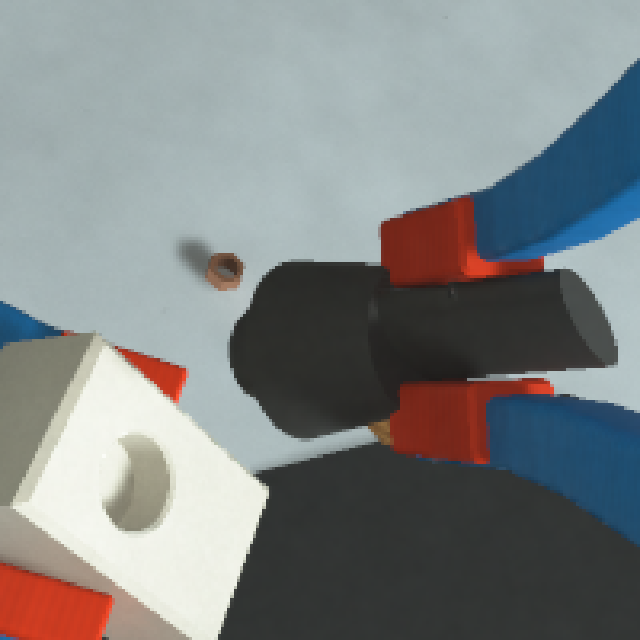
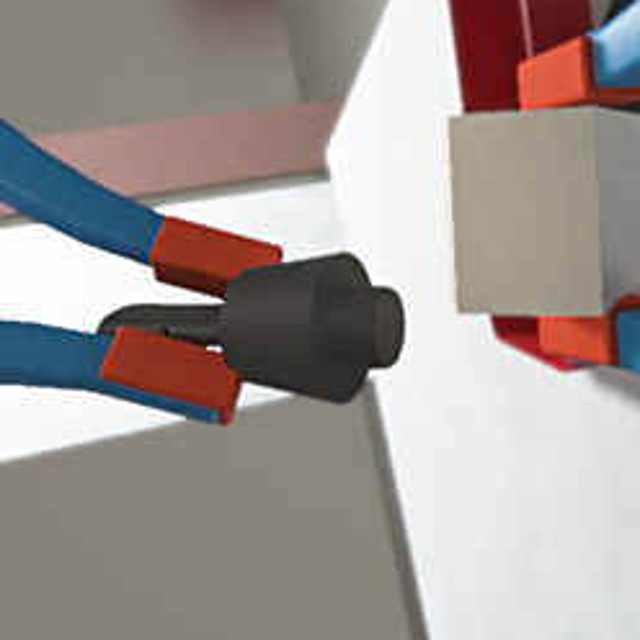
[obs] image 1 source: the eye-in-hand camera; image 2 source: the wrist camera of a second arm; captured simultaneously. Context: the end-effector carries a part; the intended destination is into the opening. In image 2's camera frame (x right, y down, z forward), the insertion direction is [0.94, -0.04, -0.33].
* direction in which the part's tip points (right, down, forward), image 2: [0.94, -0.04, -0.33]
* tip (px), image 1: (258, 354)
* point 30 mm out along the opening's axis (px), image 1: (359, 476)
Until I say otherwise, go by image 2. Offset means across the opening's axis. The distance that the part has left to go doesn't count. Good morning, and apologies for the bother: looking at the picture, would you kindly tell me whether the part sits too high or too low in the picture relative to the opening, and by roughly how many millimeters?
Too low, by 15 mm
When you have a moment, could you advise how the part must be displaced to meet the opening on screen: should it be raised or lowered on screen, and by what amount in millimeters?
Raised, 15 mm
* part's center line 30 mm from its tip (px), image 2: (187, 324)
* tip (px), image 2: (391, 327)
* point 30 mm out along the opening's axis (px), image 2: (264, 209)
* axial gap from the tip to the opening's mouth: 12 mm
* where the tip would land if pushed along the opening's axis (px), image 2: (482, 329)
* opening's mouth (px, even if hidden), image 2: (479, 203)
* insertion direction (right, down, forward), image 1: [-0.80, 0.13, 0.59]
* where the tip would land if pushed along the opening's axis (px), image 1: (180, 362)
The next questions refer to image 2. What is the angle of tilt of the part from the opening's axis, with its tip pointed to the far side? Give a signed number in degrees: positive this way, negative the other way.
0.0
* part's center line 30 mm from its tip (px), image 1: (496, 328)
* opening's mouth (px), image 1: (138, 482)
